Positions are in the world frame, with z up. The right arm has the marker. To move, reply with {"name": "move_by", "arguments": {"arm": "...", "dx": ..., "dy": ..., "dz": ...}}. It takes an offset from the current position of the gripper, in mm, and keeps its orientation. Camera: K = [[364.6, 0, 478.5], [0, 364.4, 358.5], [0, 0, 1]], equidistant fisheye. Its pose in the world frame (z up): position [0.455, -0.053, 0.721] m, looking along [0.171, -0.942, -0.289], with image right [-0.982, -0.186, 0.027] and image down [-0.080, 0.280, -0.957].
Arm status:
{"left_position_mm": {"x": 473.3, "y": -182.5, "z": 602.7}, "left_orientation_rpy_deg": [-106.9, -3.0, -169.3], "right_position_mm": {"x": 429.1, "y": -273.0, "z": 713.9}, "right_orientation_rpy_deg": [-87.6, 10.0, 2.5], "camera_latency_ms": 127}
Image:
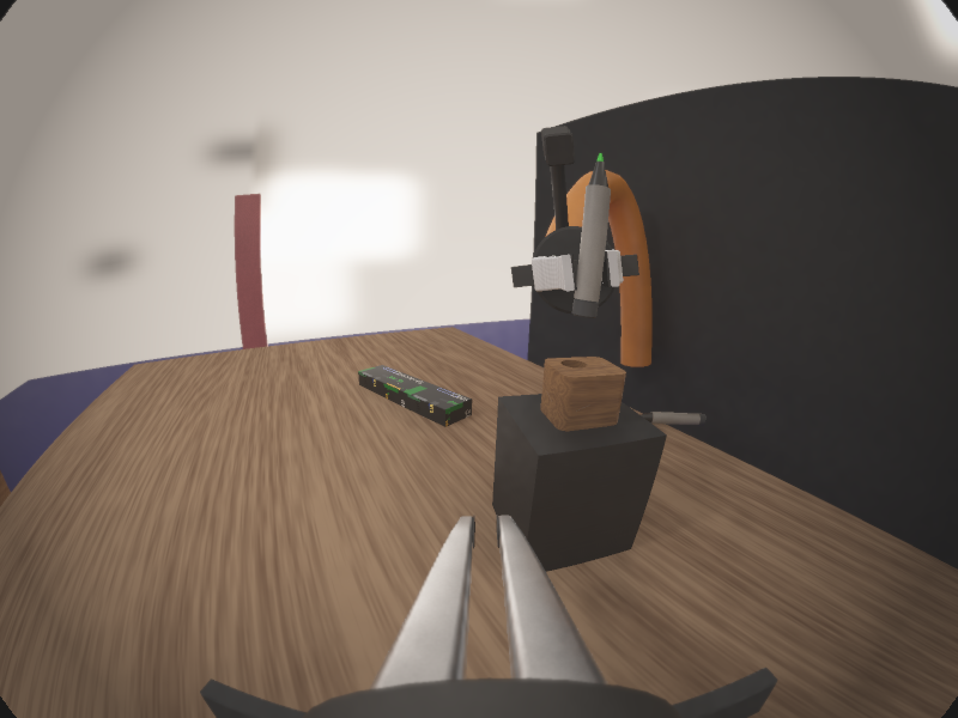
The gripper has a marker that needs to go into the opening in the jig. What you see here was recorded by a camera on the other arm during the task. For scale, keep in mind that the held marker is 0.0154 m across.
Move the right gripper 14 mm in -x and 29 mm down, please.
{"name": "move_by", "arguments": {"arm": "right", "dx": -14.0, "dy": 0.0, "dz": -29.0}}
